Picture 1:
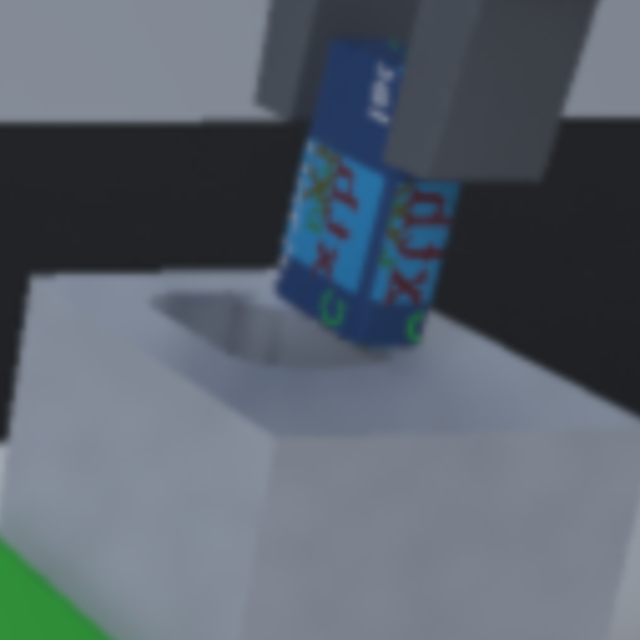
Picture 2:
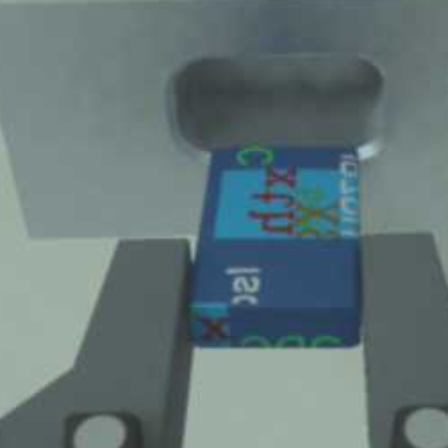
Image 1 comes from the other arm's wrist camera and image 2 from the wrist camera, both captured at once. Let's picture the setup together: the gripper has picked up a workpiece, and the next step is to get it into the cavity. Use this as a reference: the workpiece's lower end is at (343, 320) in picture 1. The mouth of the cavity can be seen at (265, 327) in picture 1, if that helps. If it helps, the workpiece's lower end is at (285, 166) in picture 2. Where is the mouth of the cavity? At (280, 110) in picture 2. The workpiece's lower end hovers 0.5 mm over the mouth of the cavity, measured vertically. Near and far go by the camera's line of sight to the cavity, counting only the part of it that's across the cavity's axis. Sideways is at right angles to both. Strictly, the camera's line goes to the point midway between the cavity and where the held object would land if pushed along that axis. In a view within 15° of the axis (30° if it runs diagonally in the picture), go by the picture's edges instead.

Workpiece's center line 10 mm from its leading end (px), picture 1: (366, 227)
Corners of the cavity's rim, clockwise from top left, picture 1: (143, 295), (274, 292), (398, 362), (256, 365)
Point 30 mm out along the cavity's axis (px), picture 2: (273, 276)
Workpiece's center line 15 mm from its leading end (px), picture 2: (279, 247)
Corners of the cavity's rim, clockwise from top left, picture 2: (169, 64), (385, 58), (384, 154), (181, 159)
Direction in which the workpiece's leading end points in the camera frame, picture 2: [0.02, -0.61, 0.79]
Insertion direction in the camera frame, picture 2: [-0.01, -0.58, 0.82]
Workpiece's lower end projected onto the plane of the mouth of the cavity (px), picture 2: (285, 164)
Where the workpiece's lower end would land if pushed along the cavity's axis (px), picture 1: (343, 324)
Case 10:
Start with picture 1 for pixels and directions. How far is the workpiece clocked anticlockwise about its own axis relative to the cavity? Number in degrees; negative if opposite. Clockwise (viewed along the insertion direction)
0
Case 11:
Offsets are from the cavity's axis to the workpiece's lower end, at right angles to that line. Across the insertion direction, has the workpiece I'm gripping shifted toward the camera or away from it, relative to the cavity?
It has shifted away from the camera.
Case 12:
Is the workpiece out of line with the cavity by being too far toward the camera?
No
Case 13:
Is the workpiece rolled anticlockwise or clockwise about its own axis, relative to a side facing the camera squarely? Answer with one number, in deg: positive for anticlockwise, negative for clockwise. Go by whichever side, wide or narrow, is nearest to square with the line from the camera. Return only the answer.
30
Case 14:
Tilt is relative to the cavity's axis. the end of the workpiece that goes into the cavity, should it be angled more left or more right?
right
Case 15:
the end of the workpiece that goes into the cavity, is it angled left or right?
left
